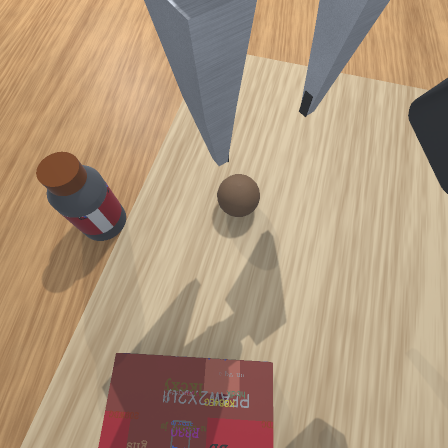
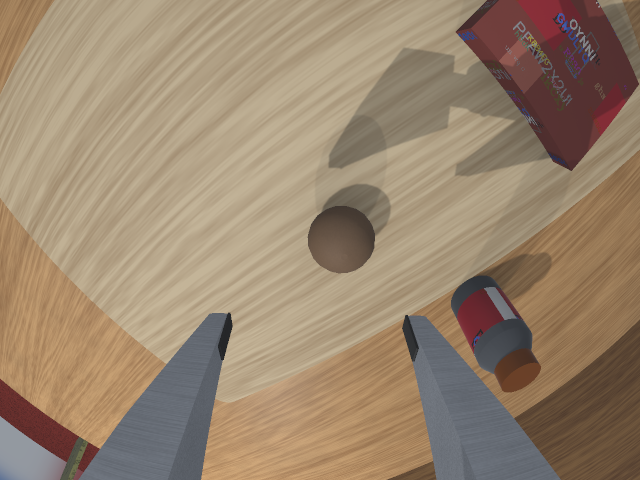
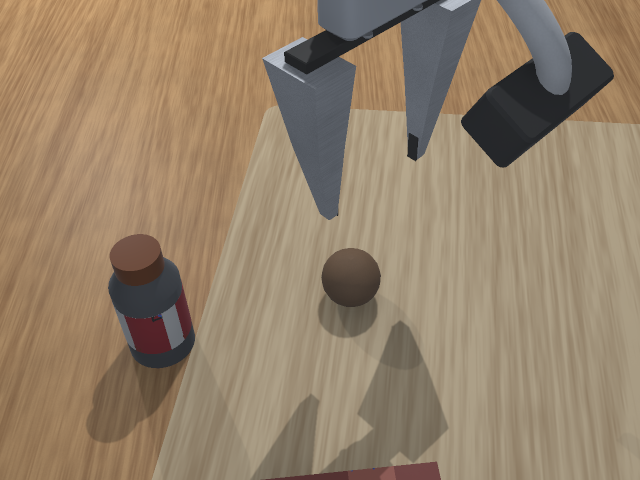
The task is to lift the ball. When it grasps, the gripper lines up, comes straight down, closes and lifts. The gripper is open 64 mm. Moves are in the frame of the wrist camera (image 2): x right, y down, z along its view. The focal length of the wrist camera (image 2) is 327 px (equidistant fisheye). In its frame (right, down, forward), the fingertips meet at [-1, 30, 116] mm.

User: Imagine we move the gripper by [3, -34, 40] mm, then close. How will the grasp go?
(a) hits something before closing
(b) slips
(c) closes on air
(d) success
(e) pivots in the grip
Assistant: c

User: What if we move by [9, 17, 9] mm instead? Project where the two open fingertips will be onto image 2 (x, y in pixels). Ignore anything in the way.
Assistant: [261, 356] and [417, 355]

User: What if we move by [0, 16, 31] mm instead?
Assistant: [250, 335] and [386, 337]

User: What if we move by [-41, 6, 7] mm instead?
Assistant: [147, 322] and [295, 333]

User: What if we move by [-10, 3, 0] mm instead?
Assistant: [206, 326] and [376, 331]

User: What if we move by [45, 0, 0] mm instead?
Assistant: [353, 320] and [504, 314]

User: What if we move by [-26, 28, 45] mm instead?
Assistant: [209, 348] and [330, 353]

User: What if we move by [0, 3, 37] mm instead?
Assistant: [252, 306] and [384, 308]
